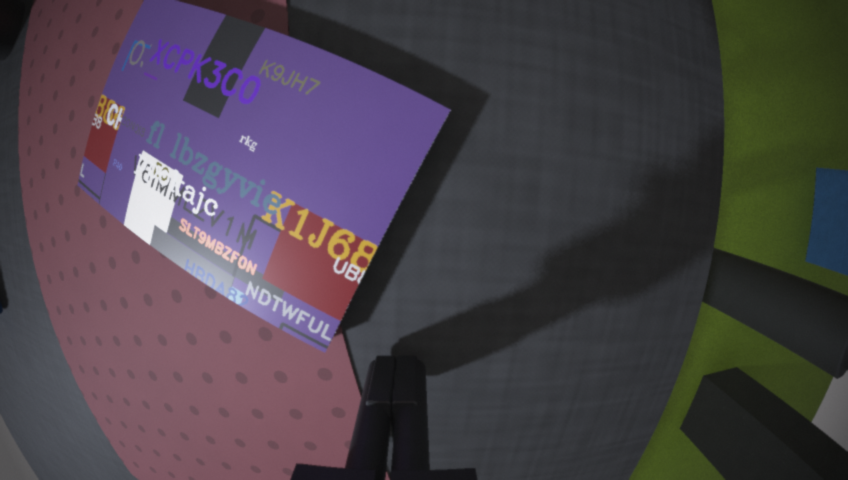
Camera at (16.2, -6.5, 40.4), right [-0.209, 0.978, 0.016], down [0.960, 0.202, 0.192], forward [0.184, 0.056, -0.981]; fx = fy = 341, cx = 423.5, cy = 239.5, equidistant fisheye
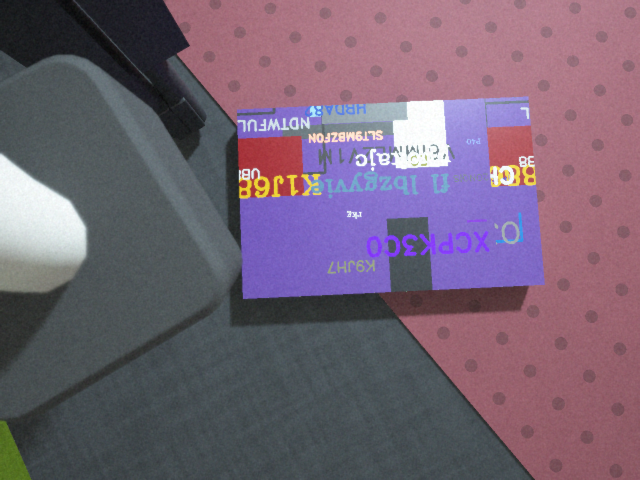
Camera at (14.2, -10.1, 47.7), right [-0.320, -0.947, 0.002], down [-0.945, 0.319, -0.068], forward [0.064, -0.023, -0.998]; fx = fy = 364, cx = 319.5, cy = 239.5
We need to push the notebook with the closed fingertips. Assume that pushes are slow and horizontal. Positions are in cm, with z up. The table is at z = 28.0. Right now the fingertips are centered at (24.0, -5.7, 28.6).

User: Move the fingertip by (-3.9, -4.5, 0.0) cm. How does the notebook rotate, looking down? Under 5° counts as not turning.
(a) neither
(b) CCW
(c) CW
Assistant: a
